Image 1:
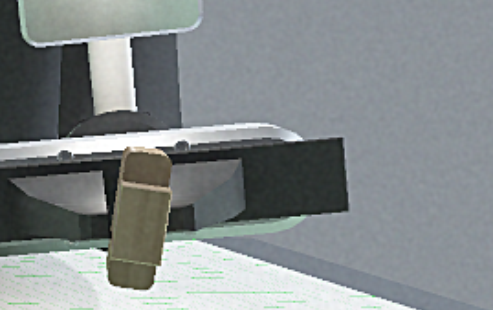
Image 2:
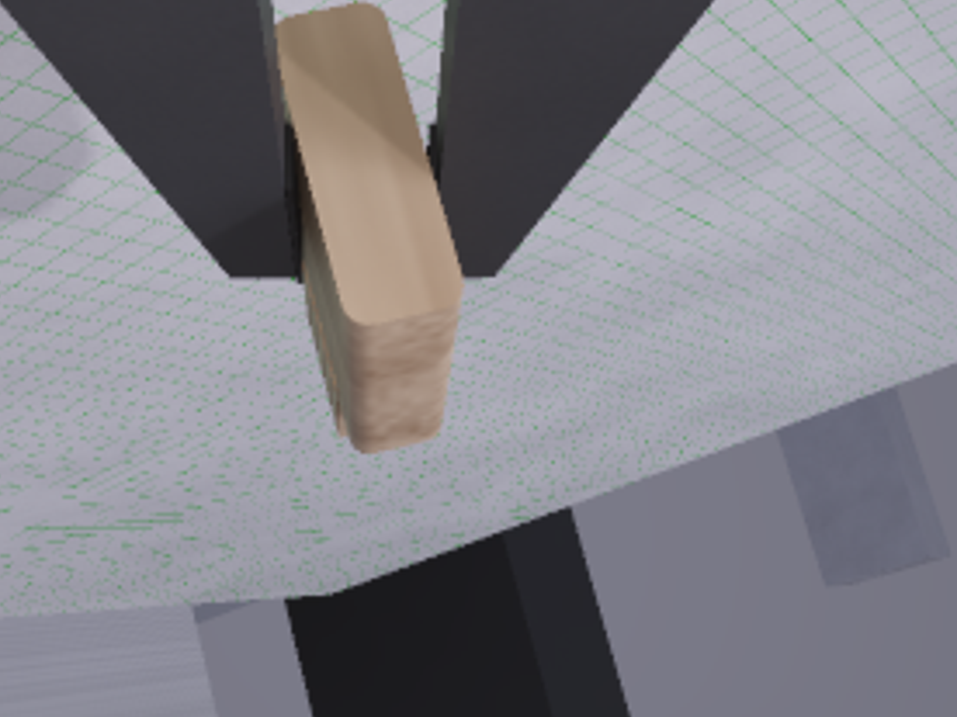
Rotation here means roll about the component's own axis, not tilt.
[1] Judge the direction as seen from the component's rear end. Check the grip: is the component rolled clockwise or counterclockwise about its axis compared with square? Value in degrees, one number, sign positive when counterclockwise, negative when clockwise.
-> +13.4

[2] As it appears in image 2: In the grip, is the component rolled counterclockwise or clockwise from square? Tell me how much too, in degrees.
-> counterclockwise, 13.4°

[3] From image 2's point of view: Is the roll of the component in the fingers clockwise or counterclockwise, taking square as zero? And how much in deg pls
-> counterclockwise, 13.4°
